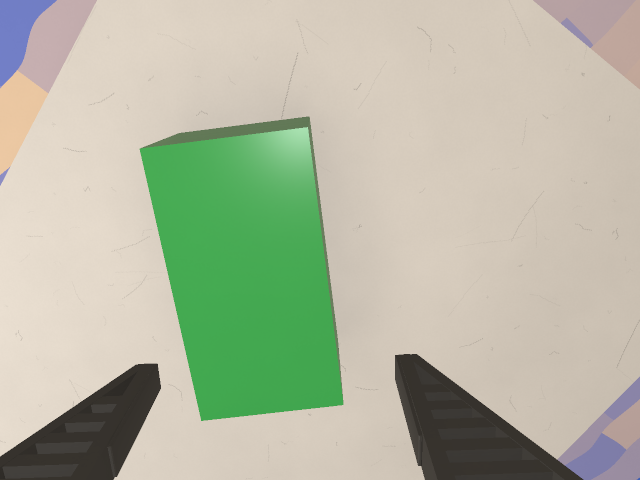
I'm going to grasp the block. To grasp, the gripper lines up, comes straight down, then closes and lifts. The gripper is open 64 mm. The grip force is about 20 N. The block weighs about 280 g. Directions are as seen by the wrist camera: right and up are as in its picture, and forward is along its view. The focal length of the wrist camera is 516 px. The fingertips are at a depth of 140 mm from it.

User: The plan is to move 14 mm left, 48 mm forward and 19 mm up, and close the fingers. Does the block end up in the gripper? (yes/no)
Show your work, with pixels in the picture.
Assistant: Open fingertips: [162, 287] and [337, 281]
Their height above the table: 48 mm
Way in: clear.
The fingers overlap it by 4 mm from their tips.
Width at the pads: 56 mm
Once gripped, the pads press on it about 5° from head-on.
Weight: about 280 g
Center of mass: [257, 262], 2 mm horizontally from the middle of where it's gripped
The pads can hold that.
Answer: yes
